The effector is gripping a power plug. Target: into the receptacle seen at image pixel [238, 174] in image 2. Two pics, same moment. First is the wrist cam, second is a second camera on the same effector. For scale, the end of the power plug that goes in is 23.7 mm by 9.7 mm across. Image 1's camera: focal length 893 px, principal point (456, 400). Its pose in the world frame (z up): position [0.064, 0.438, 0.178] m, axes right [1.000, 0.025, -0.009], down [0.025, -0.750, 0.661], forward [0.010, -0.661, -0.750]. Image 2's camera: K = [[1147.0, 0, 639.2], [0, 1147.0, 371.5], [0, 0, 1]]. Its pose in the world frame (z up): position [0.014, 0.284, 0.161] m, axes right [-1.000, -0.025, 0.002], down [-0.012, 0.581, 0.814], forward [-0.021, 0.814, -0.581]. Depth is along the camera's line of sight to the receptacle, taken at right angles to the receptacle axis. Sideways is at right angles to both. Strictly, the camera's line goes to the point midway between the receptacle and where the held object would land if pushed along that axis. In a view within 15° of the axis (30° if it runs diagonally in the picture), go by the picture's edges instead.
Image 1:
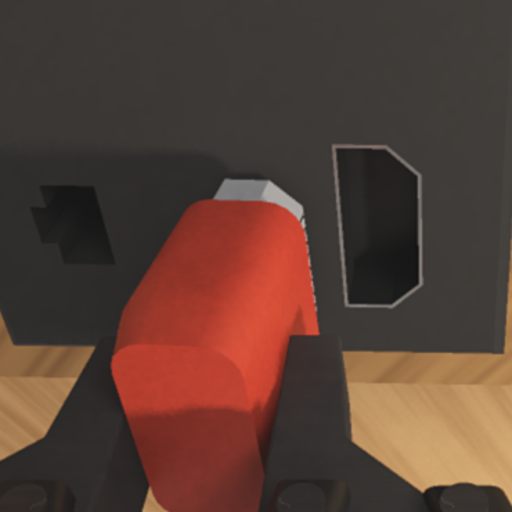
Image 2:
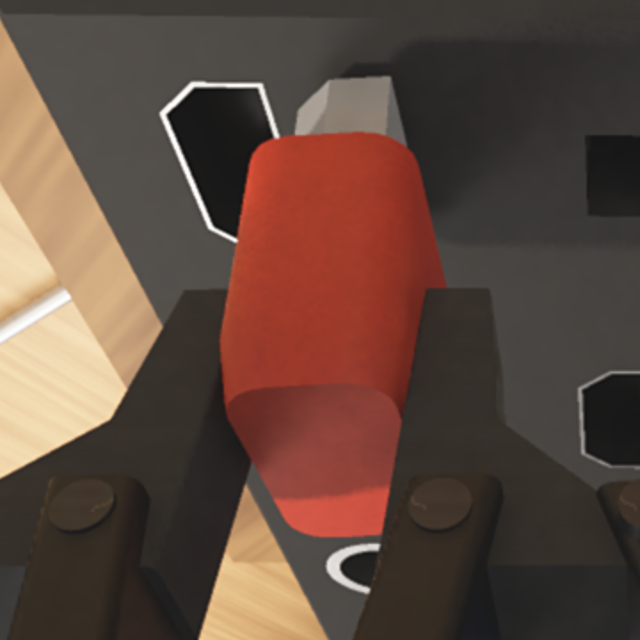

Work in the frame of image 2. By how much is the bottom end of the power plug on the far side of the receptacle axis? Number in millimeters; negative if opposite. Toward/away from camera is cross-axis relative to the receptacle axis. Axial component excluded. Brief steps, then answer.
Image 2: tip at (365, 165), receptacle at (238, 174)
Image 1: tip at (275, 258), receptacle at (380, 231)
Let g be the gap along the axis, d the offset away from image 2's camera, and s the offset to the right in image 2
s ≈ 12.3 mm
In image 2 it looks -4.8 mm out along the axis: 0.74 g + 0.67 d - 0.04 s = -4.8
In image 1 it looks 5.8 mm out along the axis: 0.52 g - 0.84 d - 0.18 s = 5.8
Solving: g = 1.8 mm, d = -8.4 mm
Answer: -8.4
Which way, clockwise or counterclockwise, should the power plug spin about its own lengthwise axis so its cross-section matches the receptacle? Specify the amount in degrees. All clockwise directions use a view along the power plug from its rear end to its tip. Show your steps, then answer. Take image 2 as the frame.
Across its tip, its midline runs from (318, 168) to (411, 162)
Matched to the receptacle, that would run from (318, 167) to (411, 163)
So it's rolled about 1° counterclockwise
Answer: 1 degree clockwise
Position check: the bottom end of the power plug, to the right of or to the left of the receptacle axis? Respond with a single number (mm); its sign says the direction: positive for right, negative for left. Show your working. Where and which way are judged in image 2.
Tip at (365, 165), receptacle at (238, 174)
Gap along the axis ≈ 1.9 mm
Pushed straight in, it lands at (367, 152)
Its miss has a component of 120.2 px right
Scale that way ≈ 9.8 px/mm
Offset = 120.2 / 9.8 = 12.3 mm
Answer: 12.3
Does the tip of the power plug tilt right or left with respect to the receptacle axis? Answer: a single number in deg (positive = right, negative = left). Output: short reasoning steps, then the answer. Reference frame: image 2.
Tip at (365, 165)
30 mm back along its center line: (343, 402)
If it were straight, that would be at (319, 401)
The difference has a component of 23.3 px right
At about 11.41 px/mm, that's 23.3 / 11.41 = 2.0 mm
Its rear end leans asin(2.0 / 30) = 4° that way, so its tip points left
Answer: -4
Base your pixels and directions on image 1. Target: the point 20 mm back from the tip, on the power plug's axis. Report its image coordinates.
(237, 345)
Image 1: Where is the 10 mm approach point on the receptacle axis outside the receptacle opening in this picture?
(374, 272)
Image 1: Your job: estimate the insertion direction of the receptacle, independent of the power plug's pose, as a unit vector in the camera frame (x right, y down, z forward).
[0.01, -0.66, 0.75]
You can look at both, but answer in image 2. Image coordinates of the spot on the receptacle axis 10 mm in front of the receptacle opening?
(219, 243)
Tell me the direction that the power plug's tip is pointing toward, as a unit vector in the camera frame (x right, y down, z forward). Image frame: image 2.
[-0.07, -0.82, 0.57]
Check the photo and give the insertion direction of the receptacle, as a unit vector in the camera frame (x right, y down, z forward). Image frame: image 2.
[0.00, -0.81, 0.58]
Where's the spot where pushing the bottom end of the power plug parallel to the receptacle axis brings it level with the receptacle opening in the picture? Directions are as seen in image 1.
(277, 251)
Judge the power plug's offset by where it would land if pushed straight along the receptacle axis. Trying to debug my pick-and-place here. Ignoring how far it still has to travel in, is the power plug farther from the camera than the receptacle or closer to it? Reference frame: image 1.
Farther
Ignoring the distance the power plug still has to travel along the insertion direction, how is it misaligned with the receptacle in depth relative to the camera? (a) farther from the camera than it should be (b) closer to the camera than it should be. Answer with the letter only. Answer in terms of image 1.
a
